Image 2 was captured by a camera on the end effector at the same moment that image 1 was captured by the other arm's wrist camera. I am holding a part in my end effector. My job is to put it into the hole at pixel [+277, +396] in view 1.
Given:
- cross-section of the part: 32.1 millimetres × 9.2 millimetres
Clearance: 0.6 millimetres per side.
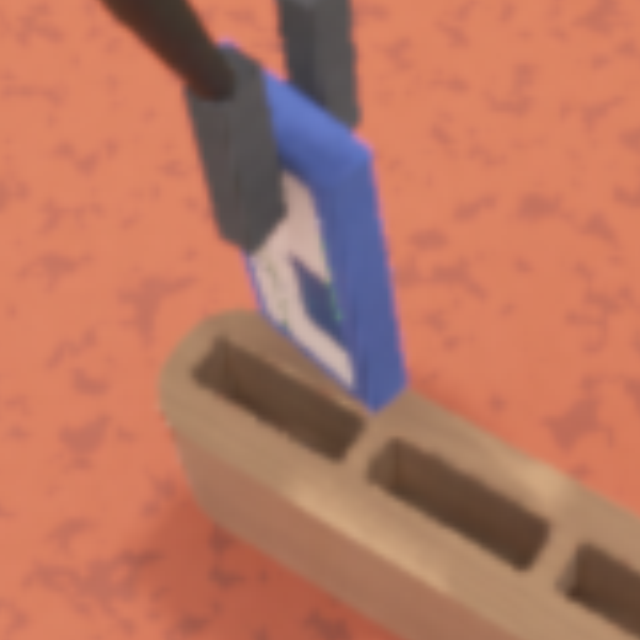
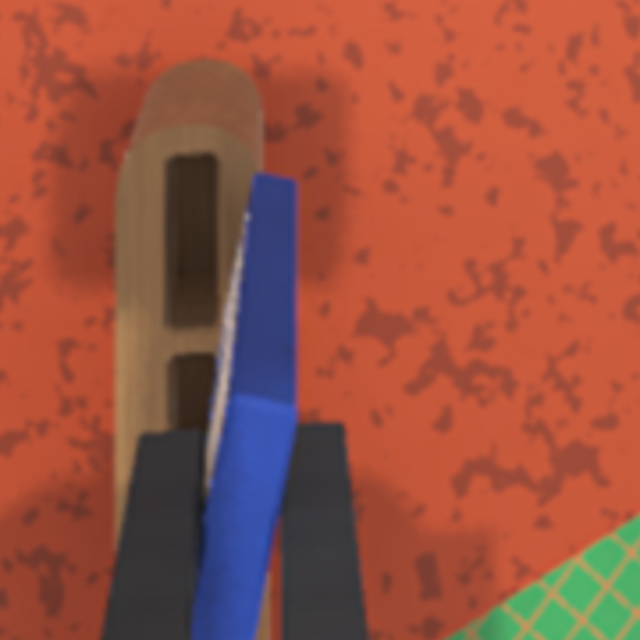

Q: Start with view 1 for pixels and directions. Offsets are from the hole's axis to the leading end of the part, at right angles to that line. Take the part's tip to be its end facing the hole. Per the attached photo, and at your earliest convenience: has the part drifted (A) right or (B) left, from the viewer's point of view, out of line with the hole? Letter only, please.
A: A
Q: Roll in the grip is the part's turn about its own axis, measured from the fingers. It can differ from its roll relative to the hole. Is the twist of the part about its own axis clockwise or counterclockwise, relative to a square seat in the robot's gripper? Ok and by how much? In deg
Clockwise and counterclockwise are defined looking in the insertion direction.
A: 13° clockwise
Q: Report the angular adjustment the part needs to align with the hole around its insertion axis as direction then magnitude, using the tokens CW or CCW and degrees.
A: CCW 13
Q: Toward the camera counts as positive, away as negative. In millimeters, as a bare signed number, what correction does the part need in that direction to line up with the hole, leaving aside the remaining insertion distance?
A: 7.6
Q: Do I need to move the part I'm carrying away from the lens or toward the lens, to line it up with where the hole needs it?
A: I need to move it toward the lens.
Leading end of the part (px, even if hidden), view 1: (332, 347)
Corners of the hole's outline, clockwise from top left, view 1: (220, 333), (370, 418), (338, 463), (187, 375)
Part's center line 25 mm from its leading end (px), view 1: (315, 275)
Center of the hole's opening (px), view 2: (192, 242)
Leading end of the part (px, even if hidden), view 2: (259, 257)
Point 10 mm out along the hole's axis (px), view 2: (188, 270)
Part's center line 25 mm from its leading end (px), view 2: (254, 330)
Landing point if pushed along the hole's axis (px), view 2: (259, 255)
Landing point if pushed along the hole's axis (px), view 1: (333, 349)
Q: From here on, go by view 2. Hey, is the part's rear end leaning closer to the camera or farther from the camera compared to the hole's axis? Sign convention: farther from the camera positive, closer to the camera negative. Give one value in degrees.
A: -2
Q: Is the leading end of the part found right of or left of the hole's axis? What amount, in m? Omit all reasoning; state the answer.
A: 0.0136 m right
